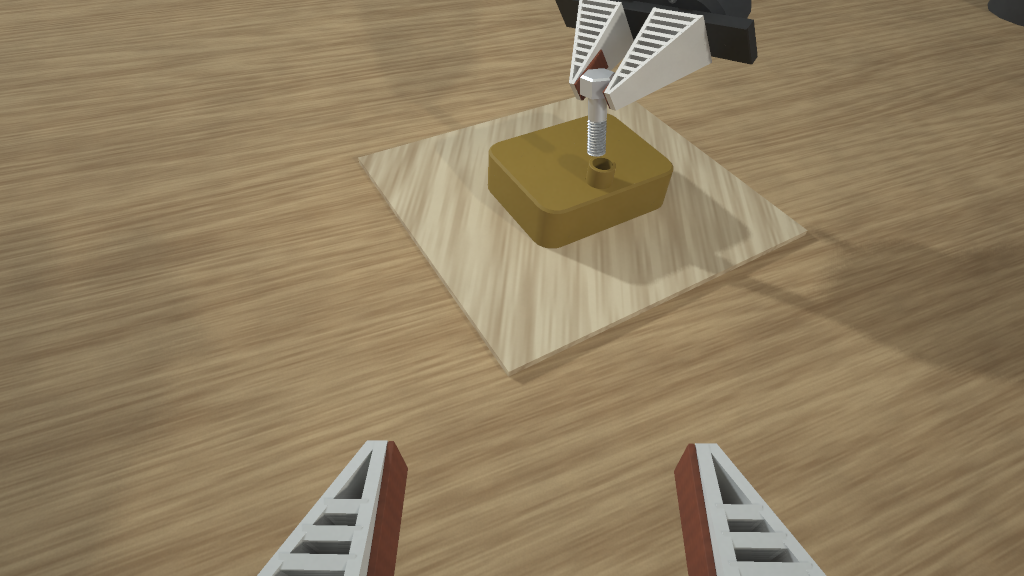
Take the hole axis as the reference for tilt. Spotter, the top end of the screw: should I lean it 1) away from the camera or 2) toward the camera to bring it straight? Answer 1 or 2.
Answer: 2
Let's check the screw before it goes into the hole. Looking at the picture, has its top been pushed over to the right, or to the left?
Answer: Left
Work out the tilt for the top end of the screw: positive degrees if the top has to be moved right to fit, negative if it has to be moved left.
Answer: +9°
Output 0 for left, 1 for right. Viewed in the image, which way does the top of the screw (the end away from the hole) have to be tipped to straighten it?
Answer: 1
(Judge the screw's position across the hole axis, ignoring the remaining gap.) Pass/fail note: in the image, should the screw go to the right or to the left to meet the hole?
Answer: To the right
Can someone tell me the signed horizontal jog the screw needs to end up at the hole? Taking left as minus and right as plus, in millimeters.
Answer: +4.3 mm
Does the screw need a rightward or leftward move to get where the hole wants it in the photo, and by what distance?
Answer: Rightward, 4.3 mm
